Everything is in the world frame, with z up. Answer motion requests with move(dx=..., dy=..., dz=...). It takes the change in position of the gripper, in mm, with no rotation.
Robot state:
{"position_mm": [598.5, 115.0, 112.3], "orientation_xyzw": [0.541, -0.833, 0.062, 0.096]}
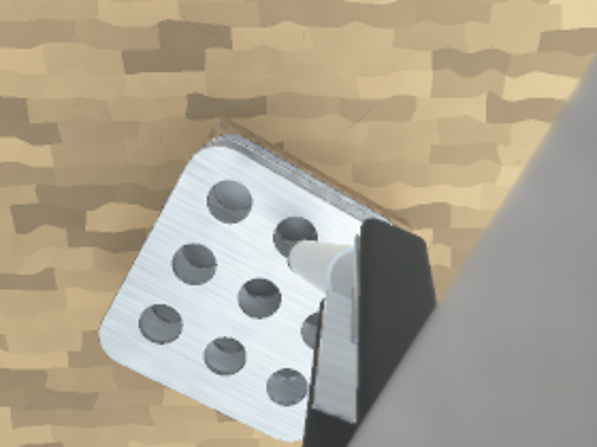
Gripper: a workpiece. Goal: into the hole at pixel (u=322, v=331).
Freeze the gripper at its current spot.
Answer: move(dx=0.0, dy=0.0, dz=0.0)
